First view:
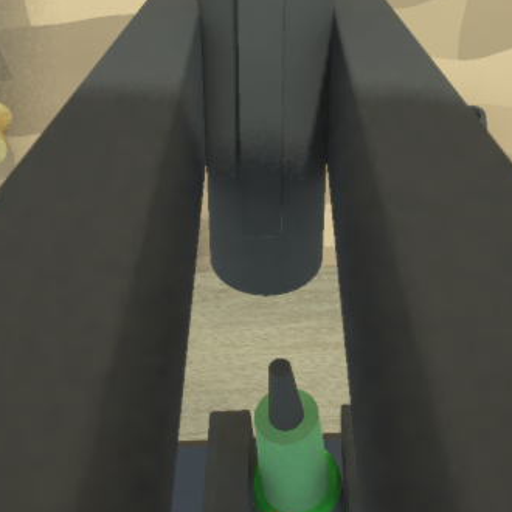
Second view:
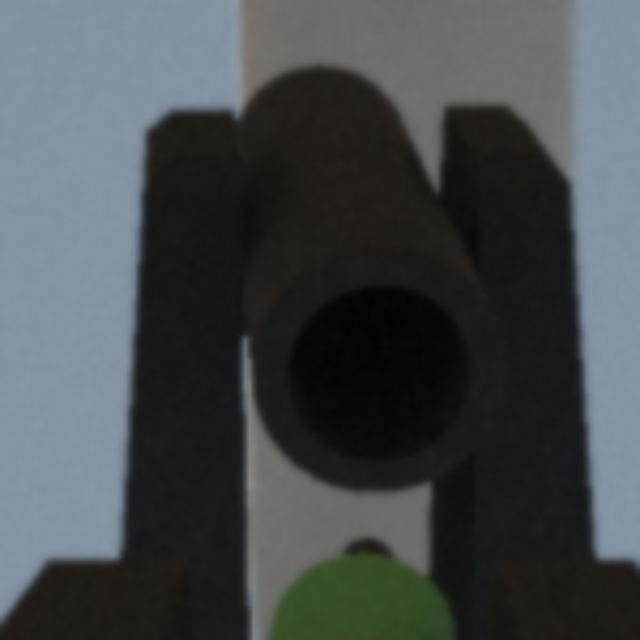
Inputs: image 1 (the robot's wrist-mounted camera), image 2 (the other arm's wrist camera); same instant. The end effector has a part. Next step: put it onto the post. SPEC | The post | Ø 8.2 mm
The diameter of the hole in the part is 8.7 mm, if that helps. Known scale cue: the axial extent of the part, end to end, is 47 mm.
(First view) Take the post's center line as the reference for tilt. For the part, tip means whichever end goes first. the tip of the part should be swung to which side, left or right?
right
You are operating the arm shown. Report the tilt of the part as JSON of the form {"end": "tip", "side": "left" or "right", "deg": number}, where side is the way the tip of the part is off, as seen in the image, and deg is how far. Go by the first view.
{"end": "tip", "side": "left", "deg": 6}
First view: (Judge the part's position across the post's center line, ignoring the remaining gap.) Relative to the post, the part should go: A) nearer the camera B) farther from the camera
A
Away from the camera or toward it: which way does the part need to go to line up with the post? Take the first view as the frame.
toward
